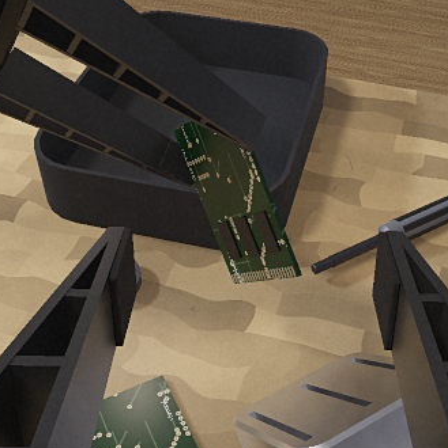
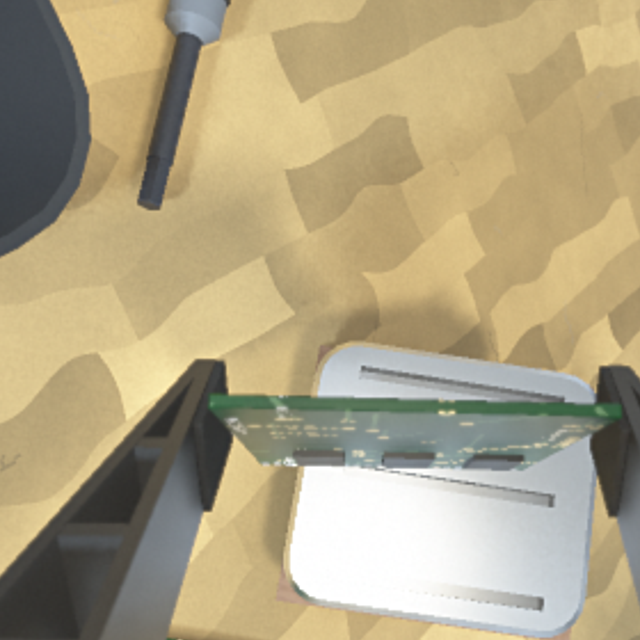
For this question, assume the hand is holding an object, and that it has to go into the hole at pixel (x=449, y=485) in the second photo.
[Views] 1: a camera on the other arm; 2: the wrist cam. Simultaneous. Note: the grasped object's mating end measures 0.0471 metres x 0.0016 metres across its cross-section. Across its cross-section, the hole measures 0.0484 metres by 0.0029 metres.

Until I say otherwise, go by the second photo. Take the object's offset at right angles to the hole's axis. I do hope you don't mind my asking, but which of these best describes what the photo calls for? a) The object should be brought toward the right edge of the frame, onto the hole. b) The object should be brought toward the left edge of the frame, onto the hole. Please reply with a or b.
a
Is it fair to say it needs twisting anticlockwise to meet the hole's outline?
No
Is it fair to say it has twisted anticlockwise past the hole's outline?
Yes
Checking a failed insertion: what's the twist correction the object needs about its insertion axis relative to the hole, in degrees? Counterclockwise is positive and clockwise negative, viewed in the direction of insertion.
-7°
